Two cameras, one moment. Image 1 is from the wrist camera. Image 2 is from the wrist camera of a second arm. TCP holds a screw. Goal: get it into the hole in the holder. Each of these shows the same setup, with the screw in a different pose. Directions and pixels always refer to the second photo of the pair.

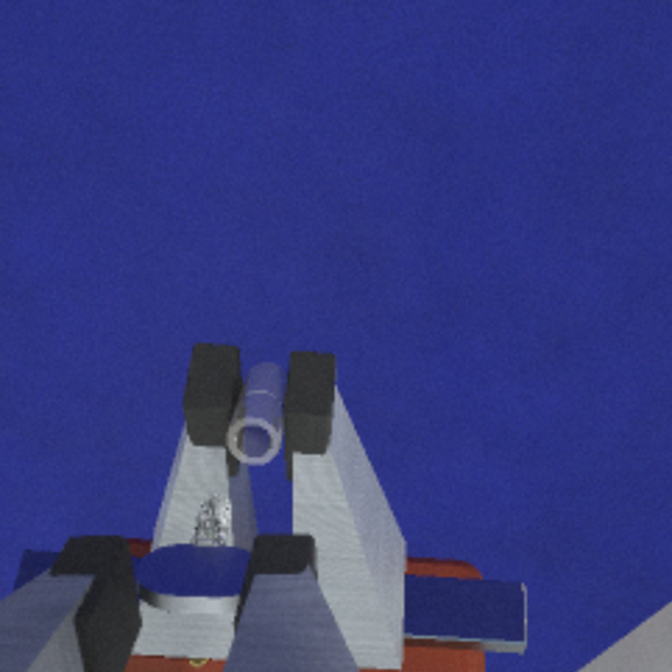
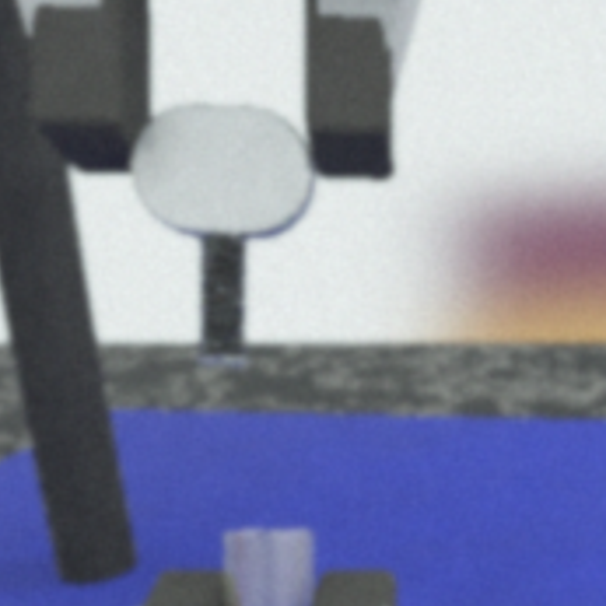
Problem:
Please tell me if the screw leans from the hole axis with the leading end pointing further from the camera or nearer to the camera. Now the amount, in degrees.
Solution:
Further, 2°

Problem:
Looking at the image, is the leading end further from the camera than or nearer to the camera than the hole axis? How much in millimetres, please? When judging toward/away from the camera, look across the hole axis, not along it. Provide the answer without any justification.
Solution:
Nearer, 2.2 mm

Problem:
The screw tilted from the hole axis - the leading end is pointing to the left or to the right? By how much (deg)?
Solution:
Left, 2°

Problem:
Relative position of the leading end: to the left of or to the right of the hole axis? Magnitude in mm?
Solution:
Left, 4.3 mm
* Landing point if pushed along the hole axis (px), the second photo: (225, 533)

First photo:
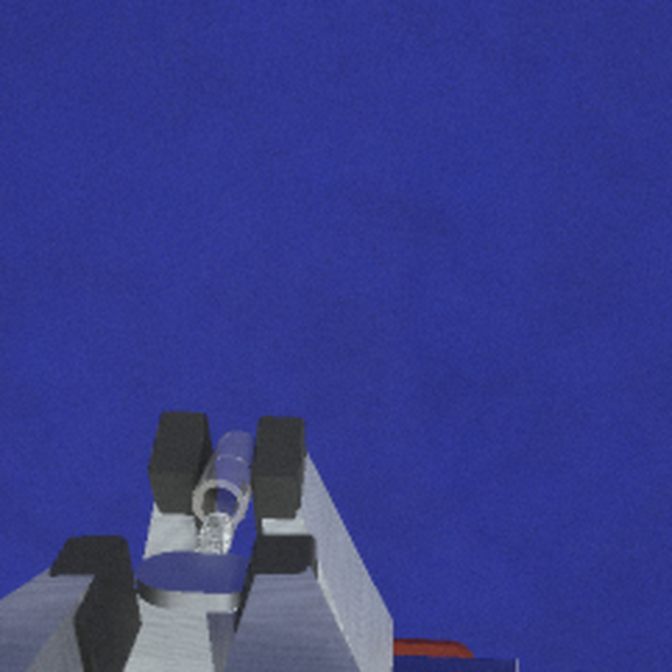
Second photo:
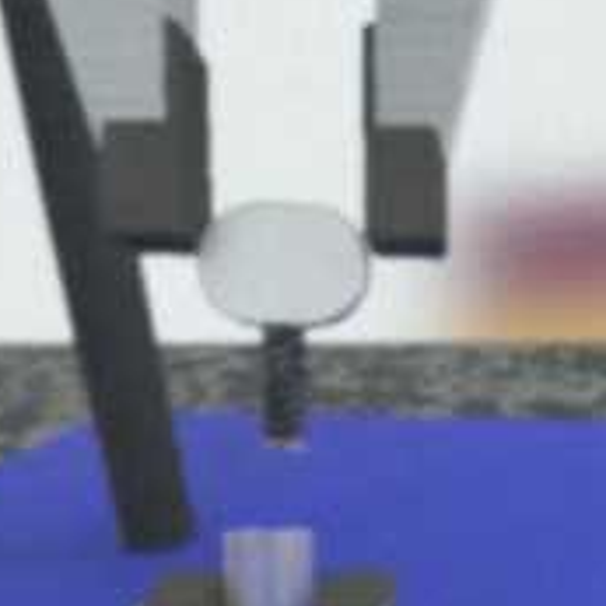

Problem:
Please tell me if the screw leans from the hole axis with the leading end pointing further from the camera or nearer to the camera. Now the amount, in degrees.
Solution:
Nearer, 1°

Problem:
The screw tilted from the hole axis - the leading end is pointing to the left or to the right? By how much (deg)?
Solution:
Left, 1°

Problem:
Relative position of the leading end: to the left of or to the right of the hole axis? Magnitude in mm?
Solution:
Right, 1.5 mm
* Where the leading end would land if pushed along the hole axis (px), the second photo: (284, 532)

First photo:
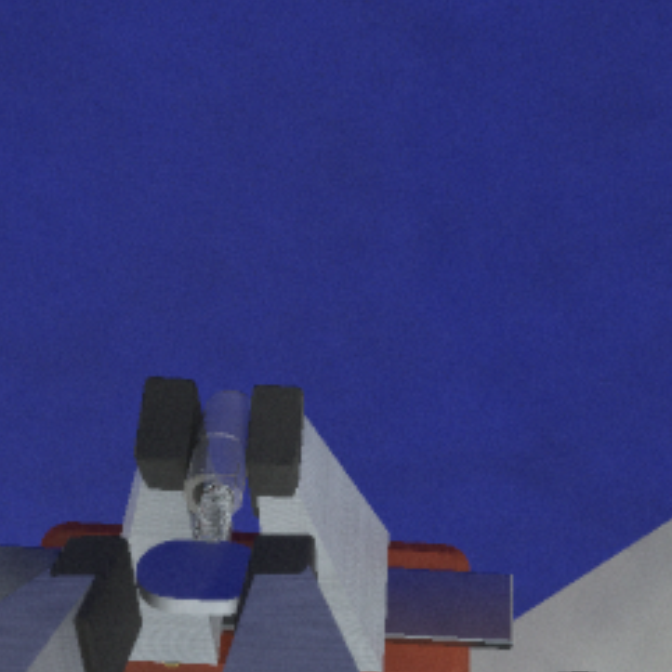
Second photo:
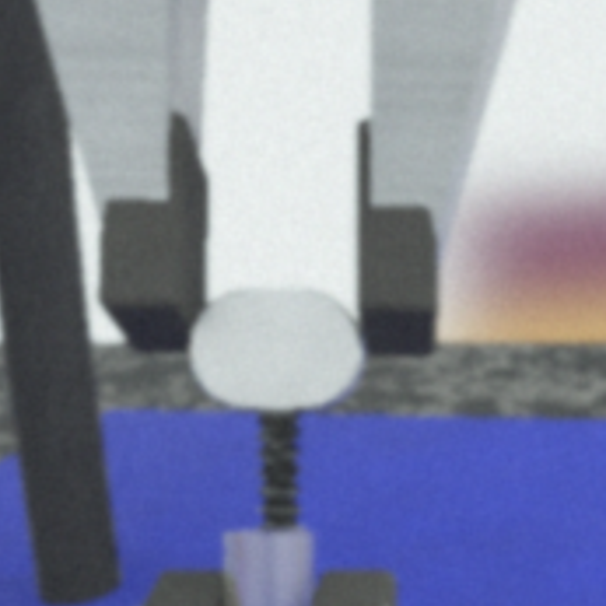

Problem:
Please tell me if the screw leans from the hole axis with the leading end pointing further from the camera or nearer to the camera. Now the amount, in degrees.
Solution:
Nearer, 1°

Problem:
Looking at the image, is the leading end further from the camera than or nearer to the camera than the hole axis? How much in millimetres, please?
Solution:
Further, 0.3 mm

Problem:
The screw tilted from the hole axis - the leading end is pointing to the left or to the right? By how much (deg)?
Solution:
0°

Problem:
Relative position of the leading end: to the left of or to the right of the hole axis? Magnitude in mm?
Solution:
Right, 1.1 mm
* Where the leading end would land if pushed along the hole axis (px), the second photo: (280, 532)
